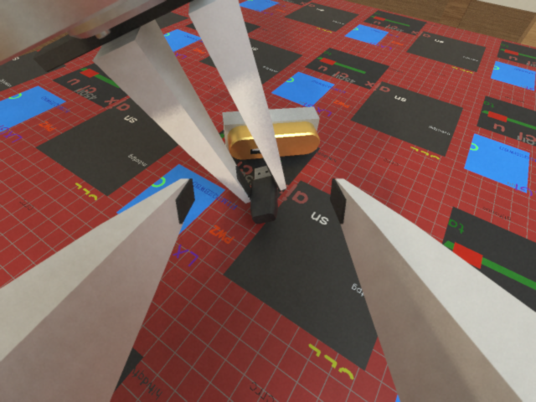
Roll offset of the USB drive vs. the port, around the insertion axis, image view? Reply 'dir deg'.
ccw 22.0
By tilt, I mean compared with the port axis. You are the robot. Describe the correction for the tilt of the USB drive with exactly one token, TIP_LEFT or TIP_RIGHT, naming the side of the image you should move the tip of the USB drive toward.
TIP_LEFT
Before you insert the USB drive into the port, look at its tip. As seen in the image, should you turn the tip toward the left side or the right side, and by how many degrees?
The left side, 9.8 degrees
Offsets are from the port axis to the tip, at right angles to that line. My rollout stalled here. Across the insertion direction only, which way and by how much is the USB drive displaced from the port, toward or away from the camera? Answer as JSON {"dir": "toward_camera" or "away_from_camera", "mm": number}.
{"dir": "toward_camera", "mm": 3.2}
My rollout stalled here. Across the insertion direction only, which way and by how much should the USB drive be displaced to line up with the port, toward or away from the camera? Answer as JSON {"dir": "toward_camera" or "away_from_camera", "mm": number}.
{"dir": "away_from_camera", "mm": 3.2}
